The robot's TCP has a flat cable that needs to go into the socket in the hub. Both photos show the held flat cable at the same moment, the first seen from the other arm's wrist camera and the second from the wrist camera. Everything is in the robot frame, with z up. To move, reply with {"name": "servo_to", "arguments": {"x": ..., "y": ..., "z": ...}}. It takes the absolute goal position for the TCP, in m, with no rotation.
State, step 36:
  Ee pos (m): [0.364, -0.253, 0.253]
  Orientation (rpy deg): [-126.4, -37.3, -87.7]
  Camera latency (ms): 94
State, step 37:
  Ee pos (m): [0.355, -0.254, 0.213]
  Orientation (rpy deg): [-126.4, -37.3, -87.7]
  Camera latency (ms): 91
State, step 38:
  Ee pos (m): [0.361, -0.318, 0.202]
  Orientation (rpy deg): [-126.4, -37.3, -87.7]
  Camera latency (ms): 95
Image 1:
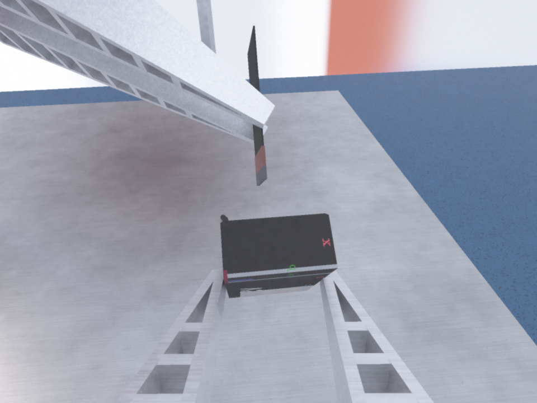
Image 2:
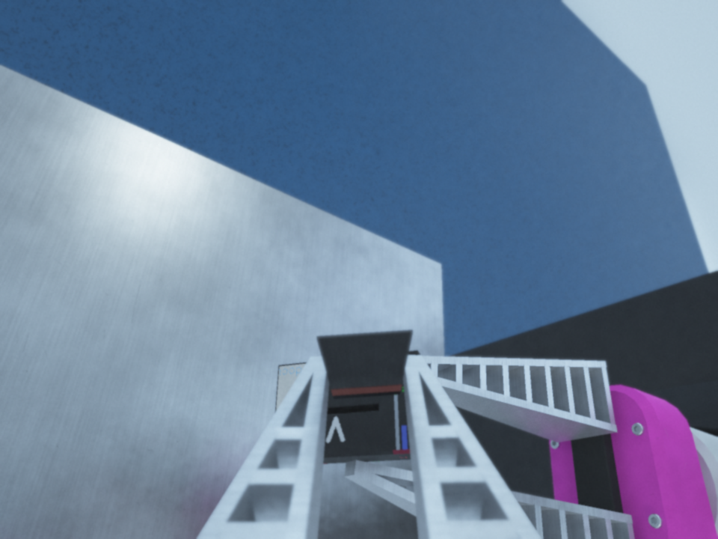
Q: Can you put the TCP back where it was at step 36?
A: {"name": "servo_to", "arguments": {"x": 0.364, "y": -0.253, "z": 0.253}}
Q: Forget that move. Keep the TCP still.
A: {"name": "servo_to", "arguments": {"x": 0.361, "y": -0.318, "z": 0.202}}
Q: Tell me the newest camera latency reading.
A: 95 ms
